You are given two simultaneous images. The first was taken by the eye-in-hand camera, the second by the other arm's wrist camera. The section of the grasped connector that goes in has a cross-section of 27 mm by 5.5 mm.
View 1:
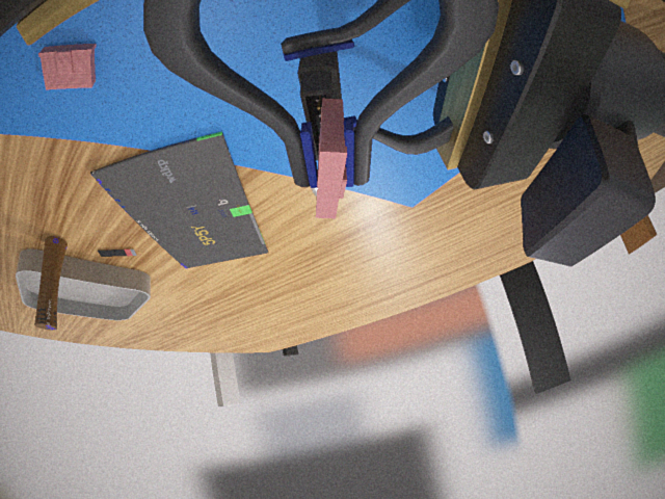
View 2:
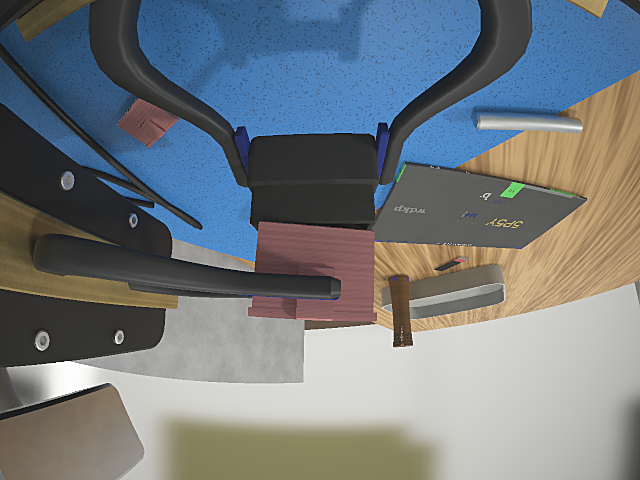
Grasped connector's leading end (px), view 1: (329,133)
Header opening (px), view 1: (321,130)
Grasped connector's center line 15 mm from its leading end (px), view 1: (329,171)
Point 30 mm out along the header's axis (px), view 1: (317,217)
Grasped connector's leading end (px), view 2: (316,228)
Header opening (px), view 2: (312,227)
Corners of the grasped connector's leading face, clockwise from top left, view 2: (259,220), (374,230), (367,236), (260,227)
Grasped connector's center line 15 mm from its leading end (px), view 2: (313,291)
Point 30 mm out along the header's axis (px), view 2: (313,351)
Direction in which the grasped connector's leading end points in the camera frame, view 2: [0.04, -0.97, 0.24]
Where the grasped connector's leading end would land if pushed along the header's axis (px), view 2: (316,225)
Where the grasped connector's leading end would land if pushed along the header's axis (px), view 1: (329,131)
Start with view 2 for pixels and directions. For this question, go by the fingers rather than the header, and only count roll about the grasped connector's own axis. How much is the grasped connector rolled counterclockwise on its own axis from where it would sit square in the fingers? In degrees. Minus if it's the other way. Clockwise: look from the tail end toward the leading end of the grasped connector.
-8
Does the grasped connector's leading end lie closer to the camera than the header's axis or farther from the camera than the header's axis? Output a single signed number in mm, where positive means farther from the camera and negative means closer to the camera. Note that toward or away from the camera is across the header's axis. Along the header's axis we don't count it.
-2.1
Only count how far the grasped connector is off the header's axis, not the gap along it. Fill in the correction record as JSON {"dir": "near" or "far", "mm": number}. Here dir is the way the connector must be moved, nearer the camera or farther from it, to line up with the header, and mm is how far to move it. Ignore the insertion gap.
{"dir": "far", "mm": 2.1}
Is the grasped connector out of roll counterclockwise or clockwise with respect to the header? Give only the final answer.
Clockwise
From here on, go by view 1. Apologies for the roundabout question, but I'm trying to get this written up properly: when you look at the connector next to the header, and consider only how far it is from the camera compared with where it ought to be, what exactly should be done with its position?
Move it closer to the camera
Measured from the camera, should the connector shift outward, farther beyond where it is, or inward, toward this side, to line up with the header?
Inward
